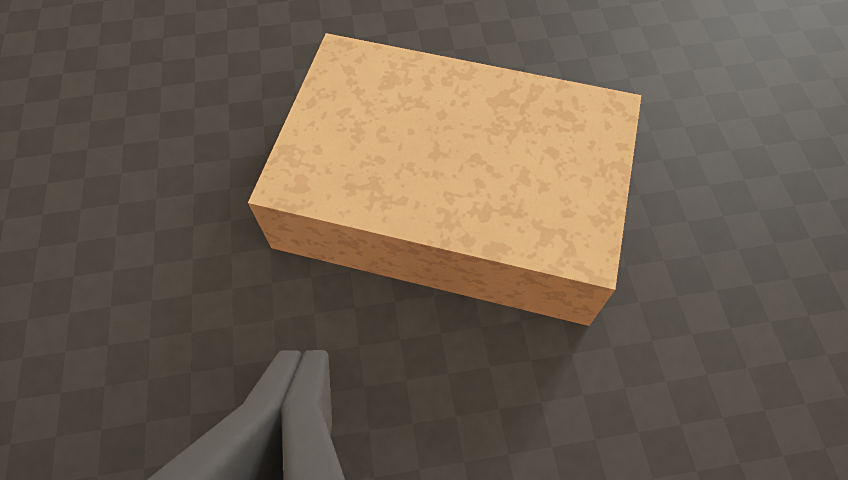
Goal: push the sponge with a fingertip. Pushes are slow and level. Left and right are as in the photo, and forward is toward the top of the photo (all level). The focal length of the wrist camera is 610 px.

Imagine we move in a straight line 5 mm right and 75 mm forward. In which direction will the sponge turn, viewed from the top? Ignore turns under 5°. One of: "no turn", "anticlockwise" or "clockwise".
clockwise
